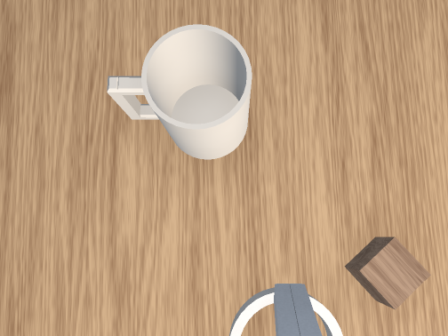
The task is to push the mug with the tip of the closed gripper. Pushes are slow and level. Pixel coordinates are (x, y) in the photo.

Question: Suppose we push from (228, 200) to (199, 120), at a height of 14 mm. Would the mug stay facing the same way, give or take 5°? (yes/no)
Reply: yes
